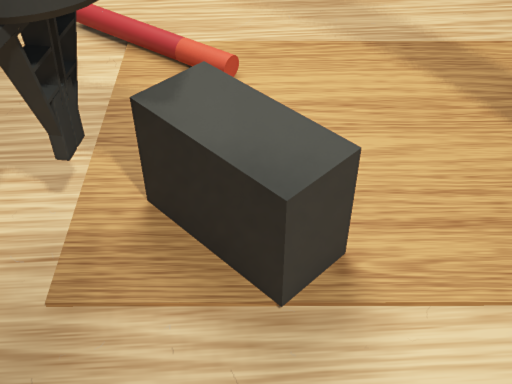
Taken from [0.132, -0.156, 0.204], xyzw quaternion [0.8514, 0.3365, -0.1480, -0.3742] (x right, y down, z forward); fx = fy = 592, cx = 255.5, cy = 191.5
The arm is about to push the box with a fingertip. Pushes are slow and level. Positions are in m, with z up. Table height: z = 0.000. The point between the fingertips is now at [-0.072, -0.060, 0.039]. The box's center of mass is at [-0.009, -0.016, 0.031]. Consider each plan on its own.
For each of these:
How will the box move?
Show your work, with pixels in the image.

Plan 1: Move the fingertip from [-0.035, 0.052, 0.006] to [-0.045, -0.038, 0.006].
Center of mass: [240, 177]
Path: [292, 131] to [155, 204]
Looking along the push, its line passes 0.034 m right of the center of mass.
Pushing on the right turns it counterclockwise.
Answer: It slides, and turns counterclockwise by about 60° (seen from above).

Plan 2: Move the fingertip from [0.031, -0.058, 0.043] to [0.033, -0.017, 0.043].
Center of mass: [240, 177]
Path: [237, 256] to [312, 202]
Looking along the push, its line passes 0.041 m right of the center of mass.
Pushing on the right turns it counterclockwise.
Answer: It slides, and turns counterclockwise by about 30° (seen from above).

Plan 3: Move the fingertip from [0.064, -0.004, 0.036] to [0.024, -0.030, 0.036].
Center of mass: [240, 177]
Path: [397, 237] to [275, 221]
Looking along the push, its line passes 0.029 m left of the center of mass.
Pushing on the left turns it clockwise.
Answer: It slides, and turns clockwise by about 10° (seen from above).
